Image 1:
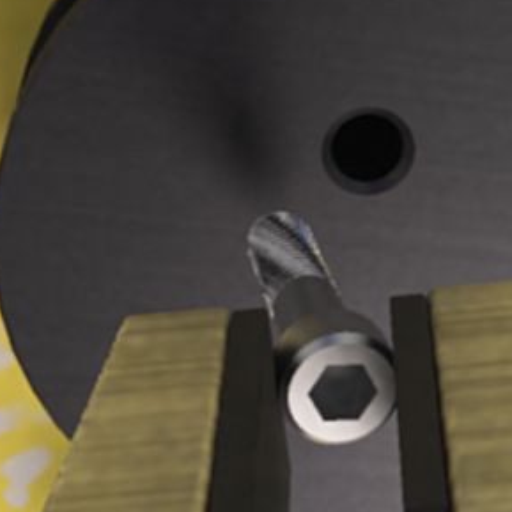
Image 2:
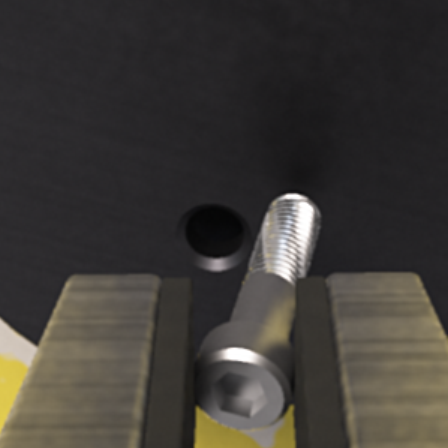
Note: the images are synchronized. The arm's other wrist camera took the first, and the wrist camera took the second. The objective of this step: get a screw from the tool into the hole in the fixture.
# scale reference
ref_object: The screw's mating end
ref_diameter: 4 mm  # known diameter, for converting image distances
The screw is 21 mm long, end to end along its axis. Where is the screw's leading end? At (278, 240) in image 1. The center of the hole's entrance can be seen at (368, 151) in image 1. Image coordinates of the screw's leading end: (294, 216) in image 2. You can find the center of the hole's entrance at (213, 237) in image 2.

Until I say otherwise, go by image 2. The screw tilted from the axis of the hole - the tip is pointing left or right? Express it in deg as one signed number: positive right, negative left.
+6

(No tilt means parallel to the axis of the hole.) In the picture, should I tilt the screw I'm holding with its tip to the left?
Yes

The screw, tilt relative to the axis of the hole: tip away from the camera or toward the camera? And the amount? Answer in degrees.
3° toward

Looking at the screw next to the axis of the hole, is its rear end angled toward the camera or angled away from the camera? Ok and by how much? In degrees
3° away

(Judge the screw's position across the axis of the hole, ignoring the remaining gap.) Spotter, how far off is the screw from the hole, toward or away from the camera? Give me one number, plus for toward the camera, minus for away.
+4.7 mm

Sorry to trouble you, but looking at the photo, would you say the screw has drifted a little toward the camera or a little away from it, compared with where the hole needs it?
toward
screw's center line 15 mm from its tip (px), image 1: (322, 345)
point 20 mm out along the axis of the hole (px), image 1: (411, 298)
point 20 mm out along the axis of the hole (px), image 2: (179, 396)
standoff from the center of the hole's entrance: 3.0 mm
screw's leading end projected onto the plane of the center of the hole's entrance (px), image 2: (296, 197)
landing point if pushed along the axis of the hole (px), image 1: (275, 220)

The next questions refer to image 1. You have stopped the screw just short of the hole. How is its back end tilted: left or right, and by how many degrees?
Right, 6°

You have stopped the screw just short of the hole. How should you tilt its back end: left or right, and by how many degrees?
Left, 6°
